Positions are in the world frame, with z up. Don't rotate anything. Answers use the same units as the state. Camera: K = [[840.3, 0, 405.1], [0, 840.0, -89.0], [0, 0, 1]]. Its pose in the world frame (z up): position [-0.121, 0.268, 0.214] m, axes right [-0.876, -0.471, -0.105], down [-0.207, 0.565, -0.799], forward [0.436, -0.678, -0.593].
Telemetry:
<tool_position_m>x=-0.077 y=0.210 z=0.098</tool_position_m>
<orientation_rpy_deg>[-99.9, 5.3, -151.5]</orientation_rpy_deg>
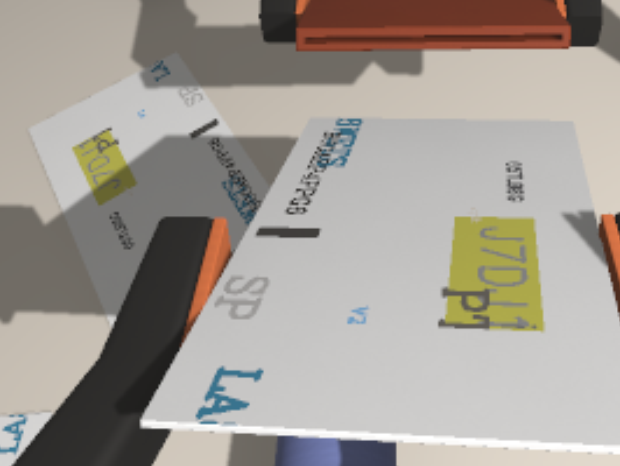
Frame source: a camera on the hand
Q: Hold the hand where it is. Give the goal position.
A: x=-0.077 y=0.210 z=0.098
